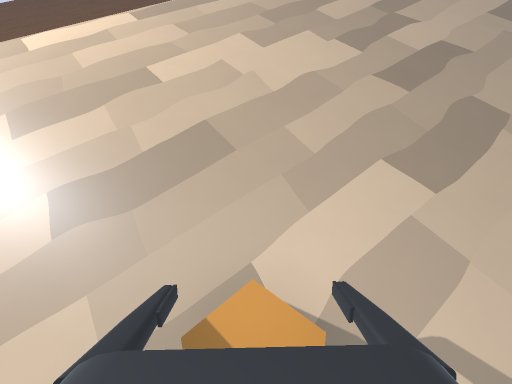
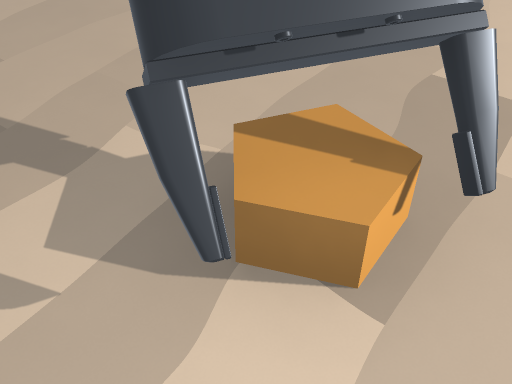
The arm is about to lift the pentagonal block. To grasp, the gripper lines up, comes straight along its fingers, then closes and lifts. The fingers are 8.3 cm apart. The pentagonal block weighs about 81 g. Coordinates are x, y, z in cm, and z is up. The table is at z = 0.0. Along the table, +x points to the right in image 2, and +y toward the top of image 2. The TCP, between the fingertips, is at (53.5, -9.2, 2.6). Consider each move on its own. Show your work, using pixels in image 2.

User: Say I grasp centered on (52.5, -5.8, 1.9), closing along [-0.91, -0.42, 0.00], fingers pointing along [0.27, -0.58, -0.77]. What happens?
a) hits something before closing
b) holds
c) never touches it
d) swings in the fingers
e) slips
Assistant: Open fingertips: (208, 202) and (409, 143)
Their height above the table: 1.9 cm
Way in: clear.
The fingers overlap it by 1.6 cm from their tips.
Width at the pads: 6.0 cm
Once gripped, the pads press on it about 20° from head-on.
Weight: about 81 g
Center of mass: (315, 189)
The pads can hold that.
Answer: b

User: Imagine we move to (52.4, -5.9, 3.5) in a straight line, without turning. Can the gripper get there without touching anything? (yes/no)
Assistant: Path of the gripper's tip: (357, 224) to (314, 138)
Height above the table: 2.6 cm to 3.5 cm
Nothing is in the way.
Answer: yes

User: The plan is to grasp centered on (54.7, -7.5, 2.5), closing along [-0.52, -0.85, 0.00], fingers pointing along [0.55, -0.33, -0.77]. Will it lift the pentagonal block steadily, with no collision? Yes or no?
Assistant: Open fingertips: (330, 271) and (425, 131)
Their height above the table: 2.5 cm
Way in: clear.
The fingers overlap it by 0.9 cm from their tips.
Width at the pads: 5.0 cm
Once gripped, the pads press on it about 25° from head-on.
Weight: about 81 g
Center of mass: (315, 189)
The pads can hold that.
Answer: Yes

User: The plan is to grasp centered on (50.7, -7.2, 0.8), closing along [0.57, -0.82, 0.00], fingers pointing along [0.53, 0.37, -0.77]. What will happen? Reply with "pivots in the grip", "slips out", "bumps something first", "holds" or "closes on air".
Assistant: Open fingertips: (205, 163) and (342, 298)
Their height above the table: 0.8 cm
Way in: clear.
The fingers overlap it by 2.6 cm from their tips.
They meet a corner or a slope.
That's too steep for friction to hold.
Answer: slips out

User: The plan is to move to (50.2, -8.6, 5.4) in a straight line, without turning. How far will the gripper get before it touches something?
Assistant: Path of the gripper's tip: (357, 224) to (248, 138)
Height above the table: 2.6 cm to 5.4 cm
Nothing is in the way.
Answer: All the way

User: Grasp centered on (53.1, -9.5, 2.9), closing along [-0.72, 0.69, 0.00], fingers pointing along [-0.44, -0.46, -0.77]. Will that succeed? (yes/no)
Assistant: Open fingertips: (248, 163) and (473, 297)
Their height above the table: 2.9 cm
Way in: a finger hits the pentagonal block at (253, 158).
Answer: no

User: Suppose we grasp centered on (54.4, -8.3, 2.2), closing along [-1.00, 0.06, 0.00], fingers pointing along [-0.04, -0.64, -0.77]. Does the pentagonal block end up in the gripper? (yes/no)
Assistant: Open fingertips: (251, 207) and (508, 219)
Their height above the table: 2.2 cm
Way in: a finger hits the pentagonal block at (249, 170).
Answer: no

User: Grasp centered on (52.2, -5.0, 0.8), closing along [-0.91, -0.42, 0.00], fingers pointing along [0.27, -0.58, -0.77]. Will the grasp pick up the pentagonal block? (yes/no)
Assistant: Open fingertips: (200, 212) and (390, 155)
Their height above the table: 0.8 cm
Way in: clear.
The fingers overlap it by 2.8 cm from their tips.
Width at the pads: 5.4 cm
Once gripped, the pads press on it about 20° from head-on.
Weight: about 81 g
Center of mass: (315, 189)
The pads can hold that.
Answer: yes
